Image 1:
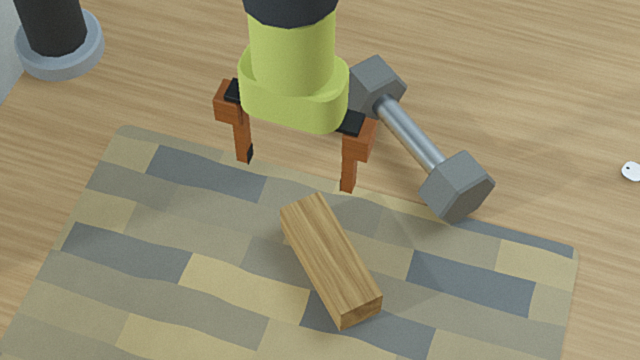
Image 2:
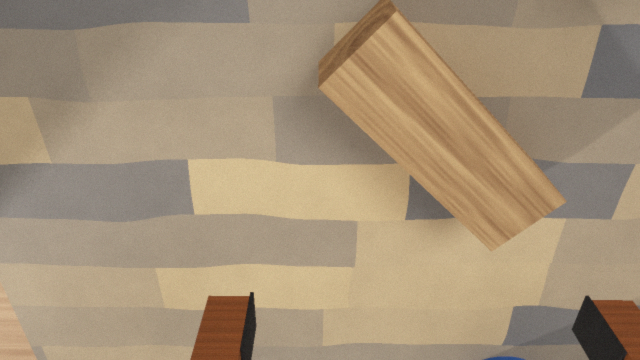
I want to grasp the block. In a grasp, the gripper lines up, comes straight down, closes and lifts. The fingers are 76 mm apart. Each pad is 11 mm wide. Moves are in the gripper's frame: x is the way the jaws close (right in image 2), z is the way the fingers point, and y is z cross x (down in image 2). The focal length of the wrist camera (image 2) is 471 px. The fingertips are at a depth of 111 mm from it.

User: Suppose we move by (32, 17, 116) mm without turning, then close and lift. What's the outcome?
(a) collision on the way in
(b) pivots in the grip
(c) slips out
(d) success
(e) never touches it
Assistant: a

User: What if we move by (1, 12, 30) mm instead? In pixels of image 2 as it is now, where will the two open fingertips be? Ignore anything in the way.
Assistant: (272, 264) and (523, 267)

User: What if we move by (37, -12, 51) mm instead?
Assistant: (389, 162) and (630, 165)

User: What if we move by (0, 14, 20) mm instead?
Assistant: (266, 292) and (531, 295)

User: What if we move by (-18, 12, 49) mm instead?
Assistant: (221, 224) and (447, 227)

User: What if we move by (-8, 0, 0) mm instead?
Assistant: (222, 308) and (545, 312)
